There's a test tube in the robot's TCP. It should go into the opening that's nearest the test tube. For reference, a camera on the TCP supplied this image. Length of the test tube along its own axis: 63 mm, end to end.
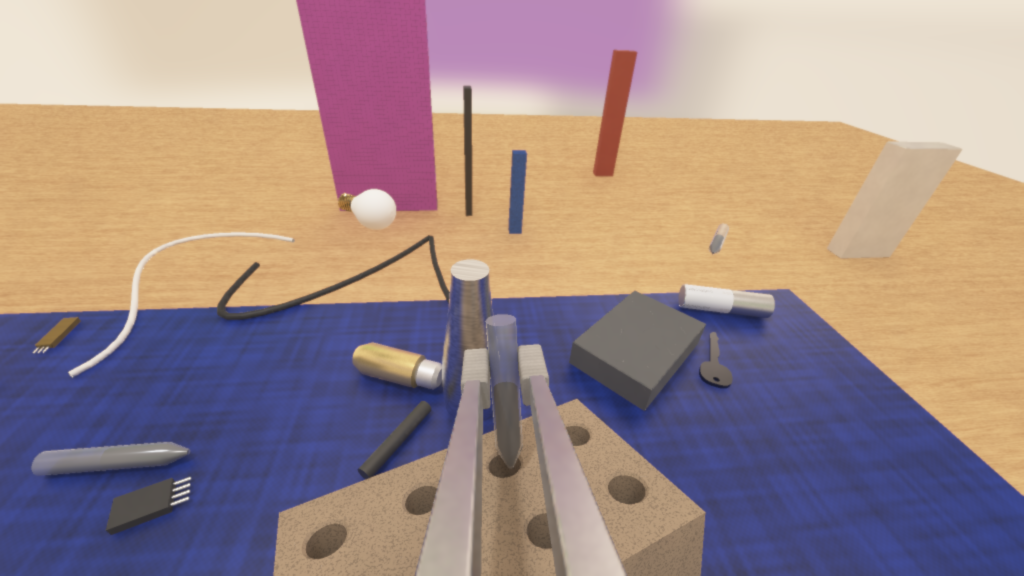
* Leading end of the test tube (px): (510, 465)
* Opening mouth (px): (504, 463)
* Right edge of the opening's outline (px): (520, 460)
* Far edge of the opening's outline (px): (503, 451)
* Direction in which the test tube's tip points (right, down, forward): [0.06, 0.95, 0.30]
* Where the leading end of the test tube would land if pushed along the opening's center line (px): (511, 470)
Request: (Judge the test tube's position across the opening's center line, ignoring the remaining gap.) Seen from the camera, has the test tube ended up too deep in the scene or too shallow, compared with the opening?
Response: Too shallow
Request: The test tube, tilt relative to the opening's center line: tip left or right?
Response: Left
